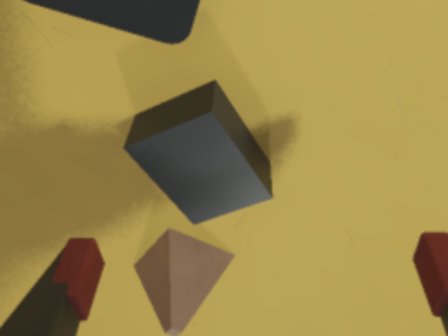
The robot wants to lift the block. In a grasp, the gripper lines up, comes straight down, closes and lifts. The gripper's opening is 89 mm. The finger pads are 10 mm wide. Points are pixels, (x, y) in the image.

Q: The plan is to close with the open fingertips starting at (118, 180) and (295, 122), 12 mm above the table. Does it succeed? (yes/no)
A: yes
